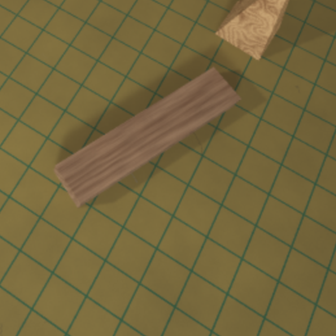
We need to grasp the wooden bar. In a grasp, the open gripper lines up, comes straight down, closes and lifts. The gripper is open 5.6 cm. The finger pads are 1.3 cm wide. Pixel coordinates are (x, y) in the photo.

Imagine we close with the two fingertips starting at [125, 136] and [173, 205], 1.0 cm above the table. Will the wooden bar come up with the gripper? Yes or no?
No
